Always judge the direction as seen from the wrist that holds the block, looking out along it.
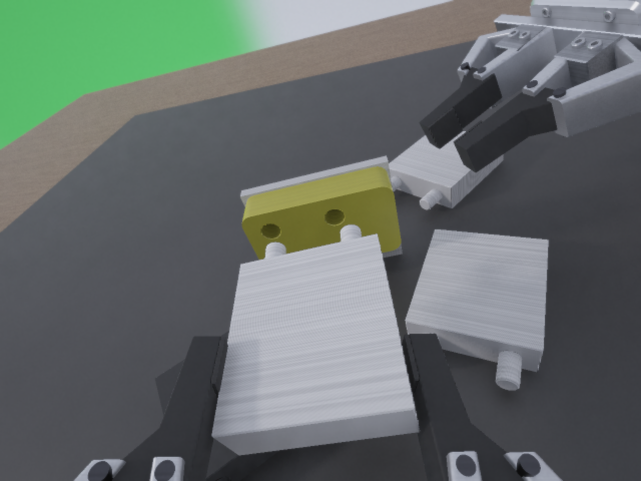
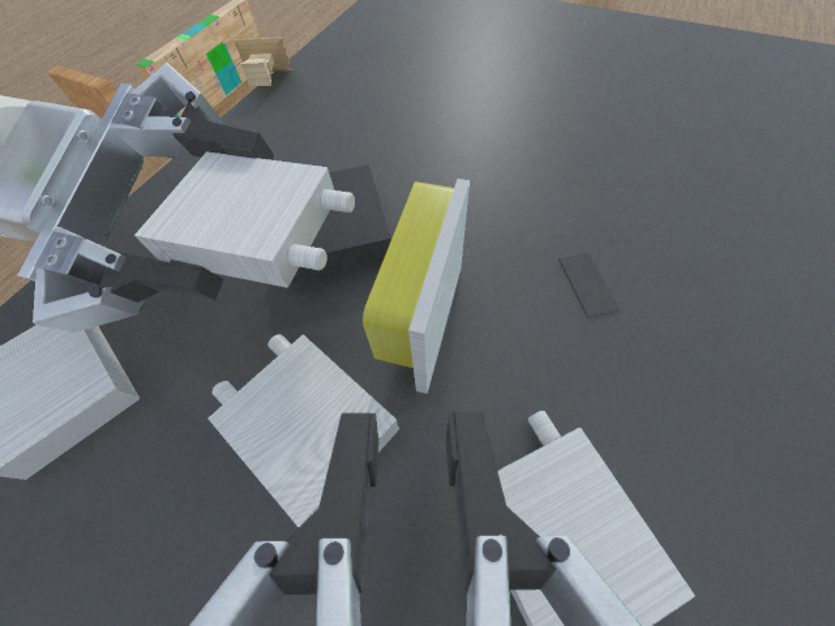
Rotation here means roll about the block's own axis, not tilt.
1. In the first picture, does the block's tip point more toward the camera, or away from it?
Away
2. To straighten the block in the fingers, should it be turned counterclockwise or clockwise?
Clockwise
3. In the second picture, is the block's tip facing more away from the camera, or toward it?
Toward
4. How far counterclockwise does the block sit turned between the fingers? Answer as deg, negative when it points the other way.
16.1
